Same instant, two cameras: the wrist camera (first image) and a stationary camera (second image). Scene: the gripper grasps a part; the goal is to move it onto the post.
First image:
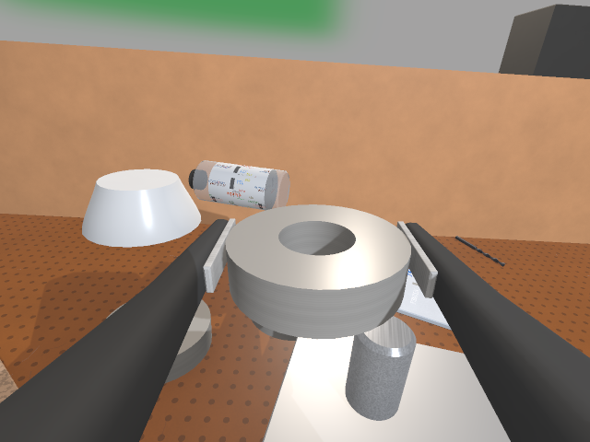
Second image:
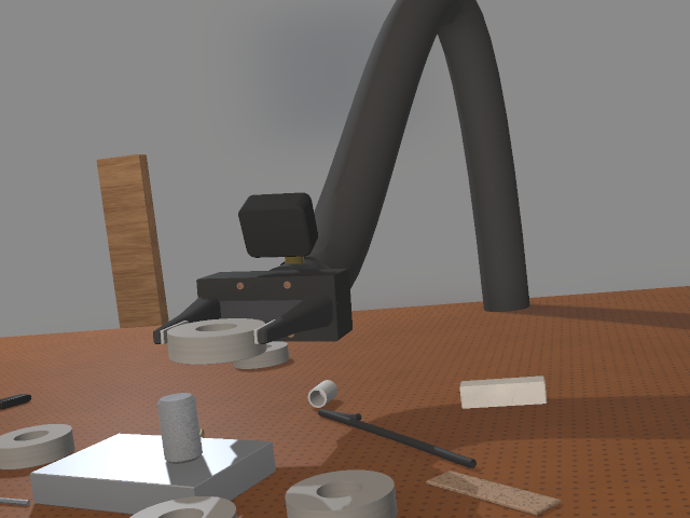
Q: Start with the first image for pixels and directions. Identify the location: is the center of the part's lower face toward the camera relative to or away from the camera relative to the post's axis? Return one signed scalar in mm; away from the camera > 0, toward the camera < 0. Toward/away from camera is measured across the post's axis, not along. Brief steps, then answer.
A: The first image: lower end at (315, 277), post at (386, 329)
The second image: lower end at (218, 353), post at (175, 397)
Let g be the gap along the axis, d the offset away from the first image's camera, and s the offset to the right in the first image
s ≈ -27.6 mm
In the first image it looks 9.4 mm out along the axis: 0.77 g + 0.63 d + 0.08 s = 9.4
In the second image it looks 21.4 mm out along the axis: 0.98 g - 0.16 d + 0.15 s = 21.4
Solving: g = 24.2 mm, d = -11.2 mm
Answer: -11.2
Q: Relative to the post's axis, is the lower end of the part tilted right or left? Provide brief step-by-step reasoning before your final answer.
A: Lower end at (315, 277)
10 mm back along its center line: (316, 251)
If it were straight, that would be at (317, 251)
The difference has a component of 1.6 px left
At about 3.04 px/mm, that's 1.6 / 3.04 = 0.5 mm
Its back end leans asin(0.5 / 10) = 3° that way, so its lower end points right
Answer: right
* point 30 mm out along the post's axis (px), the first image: (401, 261)
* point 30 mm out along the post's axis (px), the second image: (169, 348)
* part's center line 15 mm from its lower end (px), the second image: (216, 328)
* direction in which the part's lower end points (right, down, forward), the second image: [0.06, 0.99, 0.11]
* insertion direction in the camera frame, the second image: [0.11, 0.99, 0.10]
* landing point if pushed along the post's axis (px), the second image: (223, 393)
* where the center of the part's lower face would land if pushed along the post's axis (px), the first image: (309, 332)
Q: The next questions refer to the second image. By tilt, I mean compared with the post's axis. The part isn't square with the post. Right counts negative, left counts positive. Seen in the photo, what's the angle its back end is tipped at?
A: -3°
